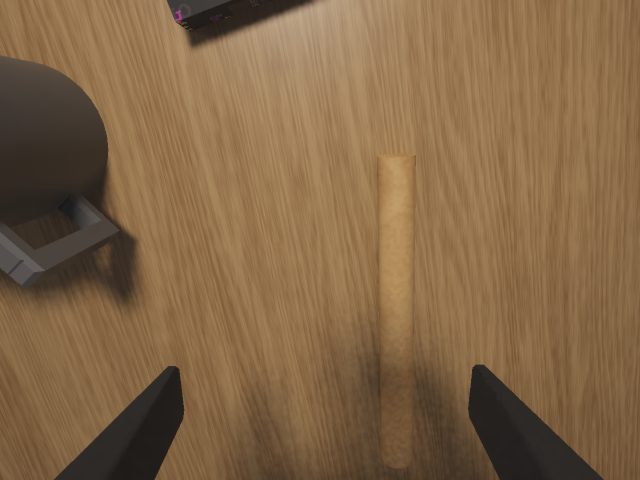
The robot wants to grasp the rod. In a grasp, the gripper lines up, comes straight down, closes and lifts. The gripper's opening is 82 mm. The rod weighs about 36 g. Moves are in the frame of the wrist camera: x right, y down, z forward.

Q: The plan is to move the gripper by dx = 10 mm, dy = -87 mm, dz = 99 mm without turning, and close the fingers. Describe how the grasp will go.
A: It's held firmly, and lifts cleanly.

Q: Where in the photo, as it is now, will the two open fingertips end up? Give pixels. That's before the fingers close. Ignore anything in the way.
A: (263, 156) and (419, 154)

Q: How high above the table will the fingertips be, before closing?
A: 8 mm
